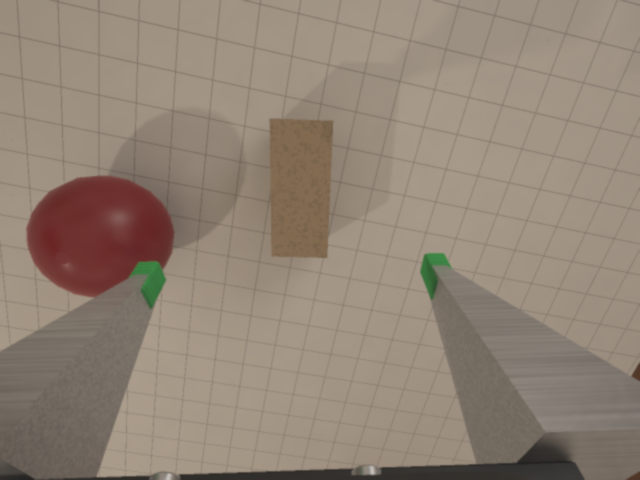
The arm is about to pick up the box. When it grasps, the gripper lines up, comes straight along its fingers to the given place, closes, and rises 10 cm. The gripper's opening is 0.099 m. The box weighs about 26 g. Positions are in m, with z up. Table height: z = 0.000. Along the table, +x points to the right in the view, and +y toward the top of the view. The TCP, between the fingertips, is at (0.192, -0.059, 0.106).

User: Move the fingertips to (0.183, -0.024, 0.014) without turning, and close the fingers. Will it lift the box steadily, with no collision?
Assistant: Yes

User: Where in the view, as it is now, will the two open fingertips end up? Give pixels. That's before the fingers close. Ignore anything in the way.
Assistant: (207, 160) and (366, 155)

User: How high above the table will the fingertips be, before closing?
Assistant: 0.014 m

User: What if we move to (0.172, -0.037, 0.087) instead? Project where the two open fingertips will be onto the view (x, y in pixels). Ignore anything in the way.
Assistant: (128, 202) and (365, 195)

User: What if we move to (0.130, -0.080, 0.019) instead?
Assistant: (133, 249) and (283, 244)

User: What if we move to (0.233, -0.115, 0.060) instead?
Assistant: (285, 327) and (457, 321)

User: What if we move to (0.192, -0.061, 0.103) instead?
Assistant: (167, 273) and (418, 265)
